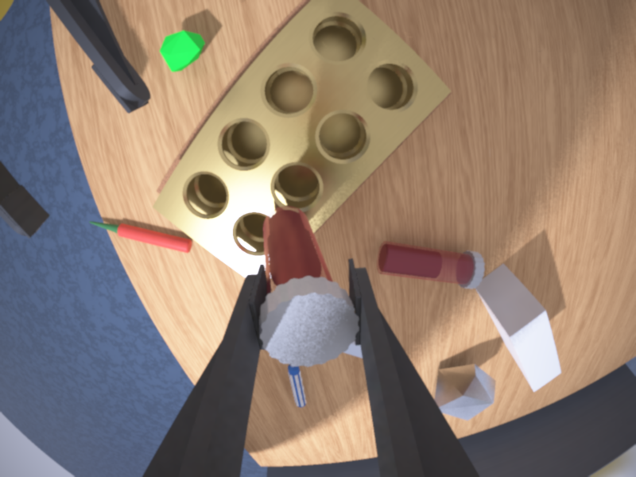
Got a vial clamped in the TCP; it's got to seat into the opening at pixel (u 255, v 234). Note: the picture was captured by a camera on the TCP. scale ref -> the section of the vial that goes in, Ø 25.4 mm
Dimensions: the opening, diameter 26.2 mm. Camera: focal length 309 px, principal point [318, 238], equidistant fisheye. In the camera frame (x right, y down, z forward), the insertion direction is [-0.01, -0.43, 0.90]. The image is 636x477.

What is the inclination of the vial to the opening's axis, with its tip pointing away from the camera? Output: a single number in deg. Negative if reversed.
3

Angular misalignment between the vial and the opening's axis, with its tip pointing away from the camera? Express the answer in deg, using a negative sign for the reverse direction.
3

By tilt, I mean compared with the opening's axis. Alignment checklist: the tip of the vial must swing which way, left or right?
right

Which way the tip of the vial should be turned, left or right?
It should be turned to the right.

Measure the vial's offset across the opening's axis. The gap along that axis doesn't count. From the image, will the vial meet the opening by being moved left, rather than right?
Yes

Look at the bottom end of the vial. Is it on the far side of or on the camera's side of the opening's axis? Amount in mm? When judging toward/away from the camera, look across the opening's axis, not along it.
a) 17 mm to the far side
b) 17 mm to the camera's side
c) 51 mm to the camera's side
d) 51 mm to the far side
b

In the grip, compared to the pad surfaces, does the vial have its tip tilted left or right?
left

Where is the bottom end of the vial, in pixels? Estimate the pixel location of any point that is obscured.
[286, 227]

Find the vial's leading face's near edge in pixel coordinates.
[292, 208]

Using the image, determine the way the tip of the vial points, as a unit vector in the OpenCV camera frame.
[-0.18, -0.42, 0.89]

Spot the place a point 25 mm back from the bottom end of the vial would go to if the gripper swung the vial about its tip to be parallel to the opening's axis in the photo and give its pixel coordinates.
[281, 247]

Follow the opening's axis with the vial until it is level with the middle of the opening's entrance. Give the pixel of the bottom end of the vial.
[288, 218]
